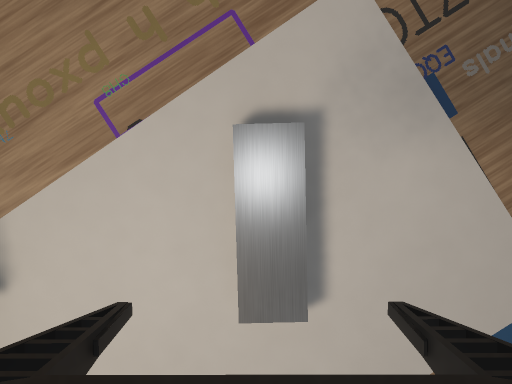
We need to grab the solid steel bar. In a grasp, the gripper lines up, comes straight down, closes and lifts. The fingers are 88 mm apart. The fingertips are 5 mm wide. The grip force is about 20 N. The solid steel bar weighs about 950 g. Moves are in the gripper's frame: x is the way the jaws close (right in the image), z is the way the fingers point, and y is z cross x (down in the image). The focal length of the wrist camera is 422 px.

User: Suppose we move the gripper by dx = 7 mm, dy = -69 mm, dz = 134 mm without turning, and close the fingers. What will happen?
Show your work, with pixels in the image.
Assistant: Open fingertips: [201, 132] and [337, 131]
Their height above the table: 11 mm
Way in: clear.
The fingers overlap it by 10 mm from their tips.
Width at the pads: 44 mm
Once gripped, the pads press on it head-on.
Weight: about 950 g
Center of mass: [270, 222], 59 mm horizontally from the middle of where it's gripped
That's more twist than the pads can resist.
Answer: It swings in the fingers, since they grip too far from its center of mass.
